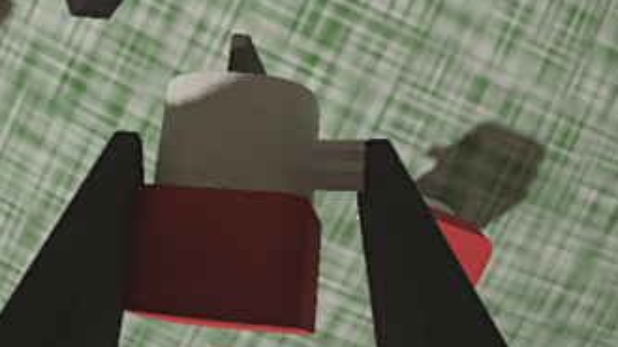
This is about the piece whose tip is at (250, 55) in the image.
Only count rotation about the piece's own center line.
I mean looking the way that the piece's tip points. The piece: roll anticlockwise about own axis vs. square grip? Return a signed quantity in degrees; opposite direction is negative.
11

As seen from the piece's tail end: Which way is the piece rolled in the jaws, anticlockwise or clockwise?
anticlockwise
